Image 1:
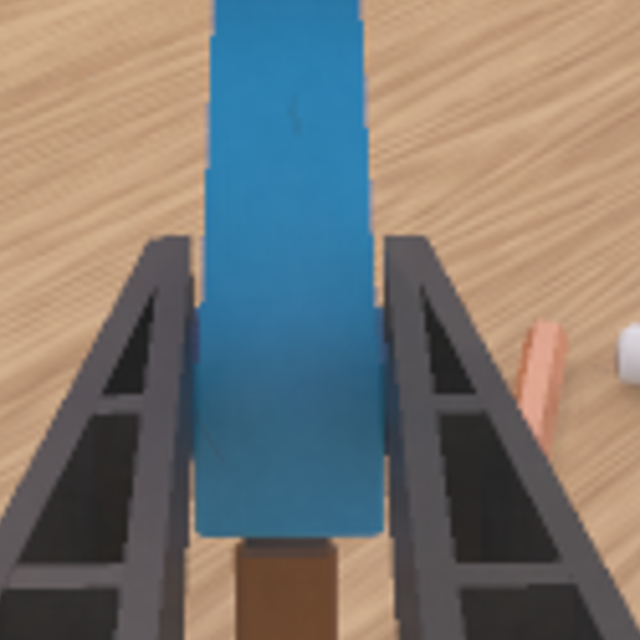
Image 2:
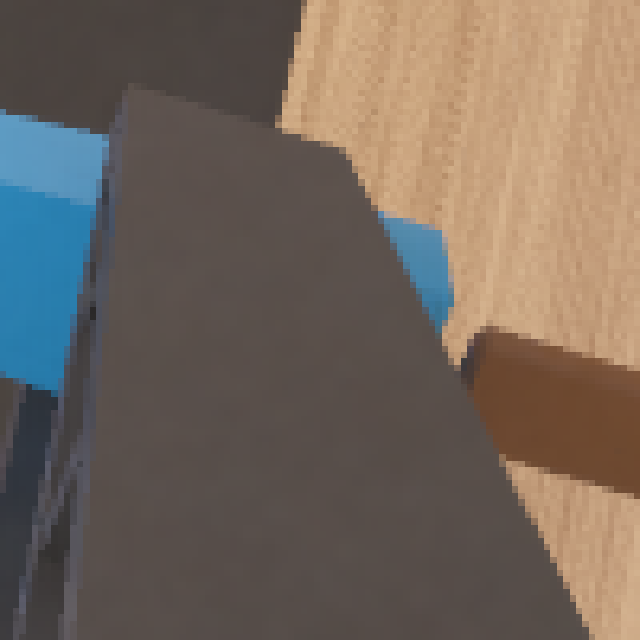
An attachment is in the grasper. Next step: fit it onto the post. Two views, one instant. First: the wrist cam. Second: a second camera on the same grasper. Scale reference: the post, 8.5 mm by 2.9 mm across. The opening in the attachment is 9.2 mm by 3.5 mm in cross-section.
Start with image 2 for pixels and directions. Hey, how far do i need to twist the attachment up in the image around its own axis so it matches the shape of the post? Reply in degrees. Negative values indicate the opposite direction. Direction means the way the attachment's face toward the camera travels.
0

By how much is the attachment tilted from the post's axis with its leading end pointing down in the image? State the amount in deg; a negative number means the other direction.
0

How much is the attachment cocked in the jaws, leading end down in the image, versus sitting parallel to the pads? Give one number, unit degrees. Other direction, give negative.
0
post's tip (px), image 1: (286, 542)
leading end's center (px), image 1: (289, 506)
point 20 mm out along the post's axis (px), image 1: (285, 325)
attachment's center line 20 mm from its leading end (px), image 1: (288, 287)
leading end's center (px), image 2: (409, 361)
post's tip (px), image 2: (456, 380)
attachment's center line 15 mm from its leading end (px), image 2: (184, 294)
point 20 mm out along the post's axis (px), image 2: (156, 291)
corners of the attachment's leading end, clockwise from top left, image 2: (445, 227), (457, 299), (371, 496), (363, 418)
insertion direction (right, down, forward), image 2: [0.95, 0.29, 0.15]
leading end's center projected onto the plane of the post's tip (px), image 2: (457, 375)
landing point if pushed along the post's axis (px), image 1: (289, 541)
